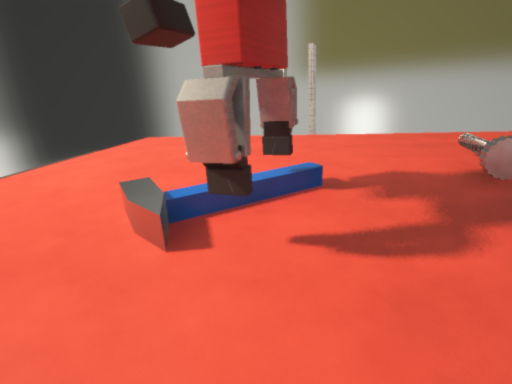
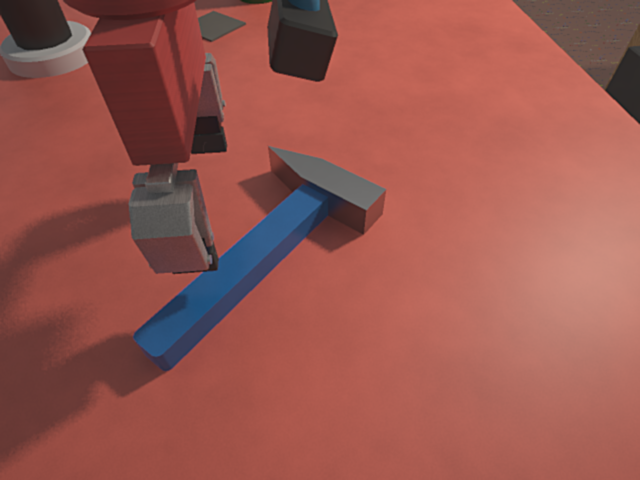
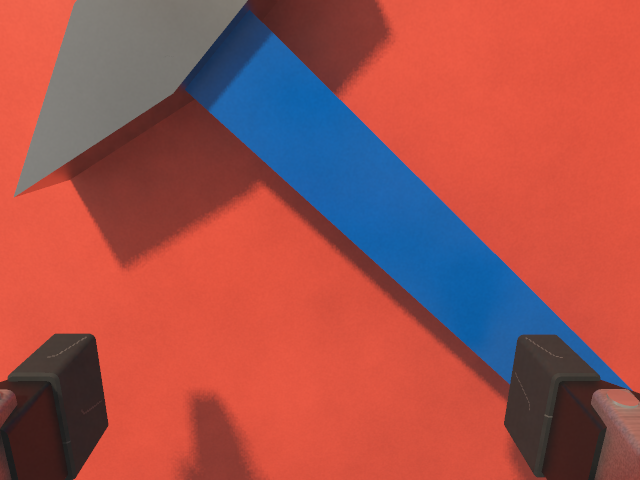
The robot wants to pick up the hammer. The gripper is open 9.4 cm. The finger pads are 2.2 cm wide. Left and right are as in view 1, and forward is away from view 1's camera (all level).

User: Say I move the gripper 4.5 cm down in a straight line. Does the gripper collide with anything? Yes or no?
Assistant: Yes
